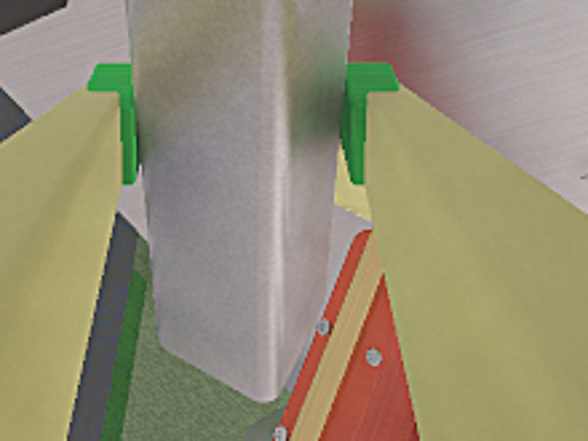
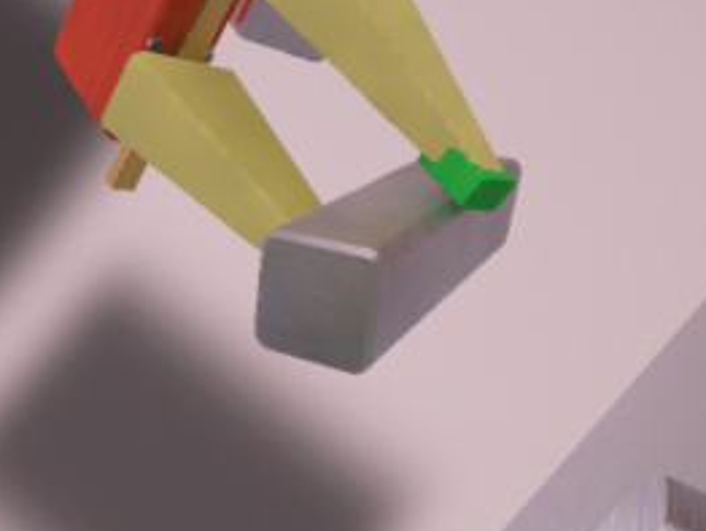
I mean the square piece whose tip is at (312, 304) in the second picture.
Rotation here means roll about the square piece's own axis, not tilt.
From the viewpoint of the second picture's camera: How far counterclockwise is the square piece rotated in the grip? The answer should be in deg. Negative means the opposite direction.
29
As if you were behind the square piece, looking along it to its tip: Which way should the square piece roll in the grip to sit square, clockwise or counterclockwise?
counterclockwise
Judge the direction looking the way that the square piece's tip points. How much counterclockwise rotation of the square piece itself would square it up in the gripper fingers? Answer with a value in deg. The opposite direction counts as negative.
29
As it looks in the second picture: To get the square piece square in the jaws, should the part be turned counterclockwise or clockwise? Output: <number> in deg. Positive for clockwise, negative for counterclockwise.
29
